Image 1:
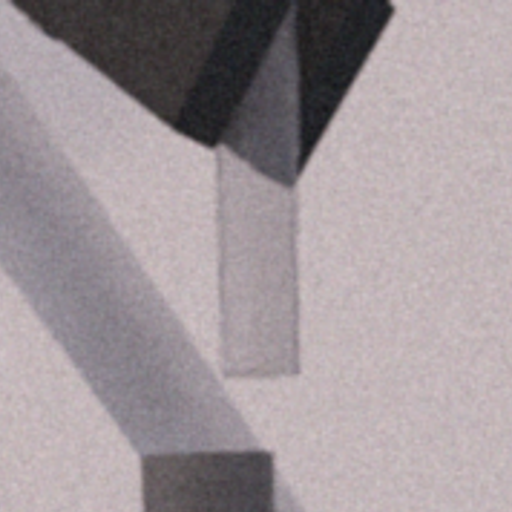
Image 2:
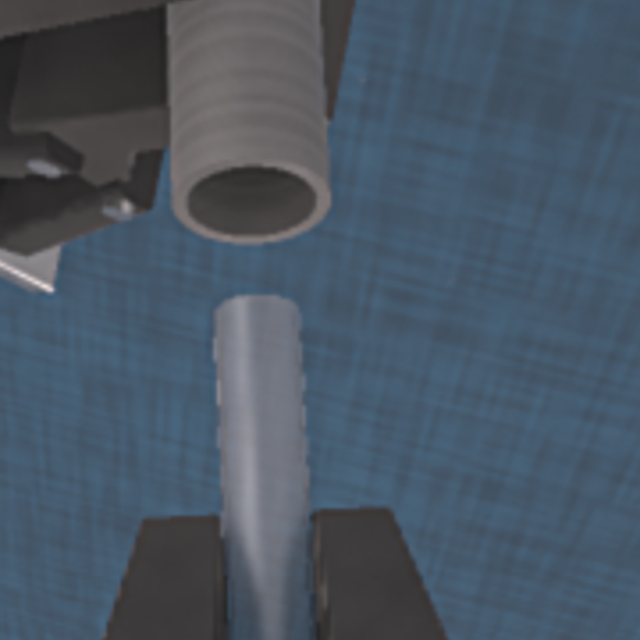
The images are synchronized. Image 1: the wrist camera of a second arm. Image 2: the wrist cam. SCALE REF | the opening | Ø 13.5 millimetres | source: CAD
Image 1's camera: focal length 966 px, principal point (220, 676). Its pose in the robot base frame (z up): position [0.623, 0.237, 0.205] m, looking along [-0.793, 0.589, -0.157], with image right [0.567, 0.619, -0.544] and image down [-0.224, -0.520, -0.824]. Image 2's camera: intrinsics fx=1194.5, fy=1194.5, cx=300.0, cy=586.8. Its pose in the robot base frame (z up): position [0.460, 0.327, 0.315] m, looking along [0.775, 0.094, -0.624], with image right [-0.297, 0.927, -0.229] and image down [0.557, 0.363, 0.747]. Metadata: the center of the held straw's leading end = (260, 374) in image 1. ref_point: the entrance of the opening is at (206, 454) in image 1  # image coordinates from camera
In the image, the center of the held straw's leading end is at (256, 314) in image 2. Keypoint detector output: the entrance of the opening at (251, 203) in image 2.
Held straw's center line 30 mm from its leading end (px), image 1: (255, 88)
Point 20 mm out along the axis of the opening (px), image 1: (200, 279)
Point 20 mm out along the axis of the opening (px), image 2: (259, 385)
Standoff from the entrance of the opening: 9 mm
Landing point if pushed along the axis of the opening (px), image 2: (253, 241)
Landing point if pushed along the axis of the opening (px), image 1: (262, 450)
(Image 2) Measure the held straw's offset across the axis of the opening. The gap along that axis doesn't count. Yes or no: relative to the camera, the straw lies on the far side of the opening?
Yes
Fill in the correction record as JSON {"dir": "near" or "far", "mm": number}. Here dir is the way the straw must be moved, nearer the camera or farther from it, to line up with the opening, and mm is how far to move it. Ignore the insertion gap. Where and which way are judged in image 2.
{"dir": "near", "mm": 8}
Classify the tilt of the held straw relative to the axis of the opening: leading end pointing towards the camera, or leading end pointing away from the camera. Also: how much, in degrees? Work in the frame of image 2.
0°
